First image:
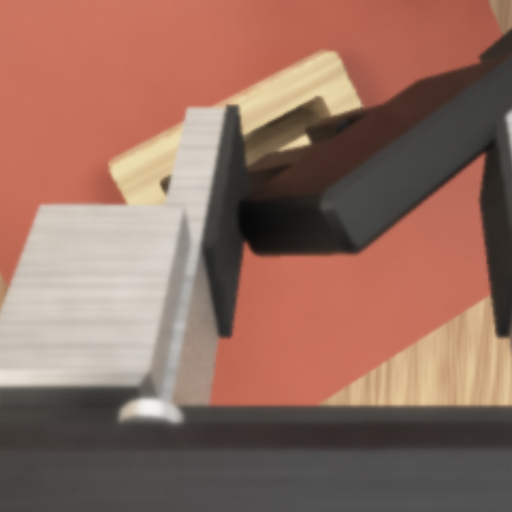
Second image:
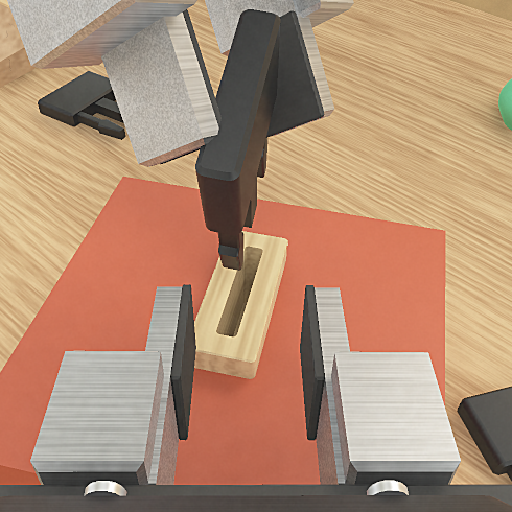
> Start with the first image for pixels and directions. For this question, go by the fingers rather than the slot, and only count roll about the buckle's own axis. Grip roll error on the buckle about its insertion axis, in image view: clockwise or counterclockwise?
counterclockwise
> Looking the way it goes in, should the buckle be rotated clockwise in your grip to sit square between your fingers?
Yes
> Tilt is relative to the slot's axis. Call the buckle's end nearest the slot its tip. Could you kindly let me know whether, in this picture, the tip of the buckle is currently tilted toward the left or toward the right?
The tip is tilted toward the left.
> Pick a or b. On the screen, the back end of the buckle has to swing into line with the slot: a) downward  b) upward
a
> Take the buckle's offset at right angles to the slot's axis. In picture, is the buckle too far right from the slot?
No
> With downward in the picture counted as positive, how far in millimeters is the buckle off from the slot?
+2 mm
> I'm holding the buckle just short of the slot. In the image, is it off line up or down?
down
